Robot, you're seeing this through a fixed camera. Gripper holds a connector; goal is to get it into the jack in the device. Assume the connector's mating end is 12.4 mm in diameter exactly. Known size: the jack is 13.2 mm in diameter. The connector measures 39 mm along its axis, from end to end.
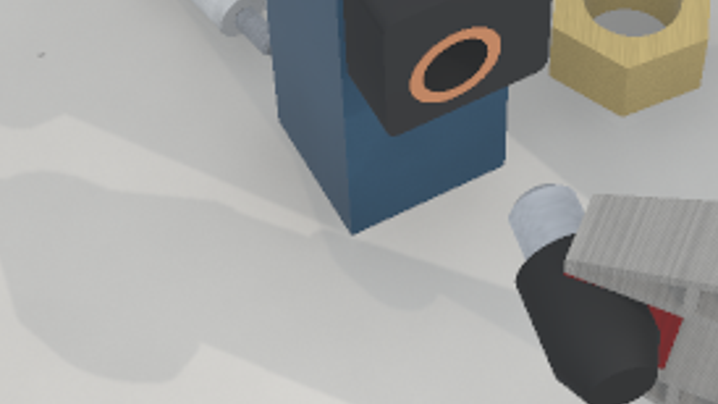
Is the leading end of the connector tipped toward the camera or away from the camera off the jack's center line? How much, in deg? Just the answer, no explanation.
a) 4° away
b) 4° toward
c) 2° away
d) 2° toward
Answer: a

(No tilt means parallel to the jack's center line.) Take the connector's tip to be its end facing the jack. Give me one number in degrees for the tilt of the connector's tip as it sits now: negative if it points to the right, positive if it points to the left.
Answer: -9°

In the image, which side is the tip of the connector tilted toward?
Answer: Right

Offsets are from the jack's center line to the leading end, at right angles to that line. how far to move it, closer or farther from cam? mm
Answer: closer, 1 mm

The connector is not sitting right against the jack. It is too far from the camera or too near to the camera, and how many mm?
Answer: Too far from the camera, by 1 mm.
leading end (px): (538, 199)
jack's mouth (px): (455, 65)
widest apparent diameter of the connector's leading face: 50 px
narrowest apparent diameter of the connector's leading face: 26 px
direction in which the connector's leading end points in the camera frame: [-0.34, -0.83, 0.45]
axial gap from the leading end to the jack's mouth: 31 mm
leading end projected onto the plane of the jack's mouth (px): (451, 73)
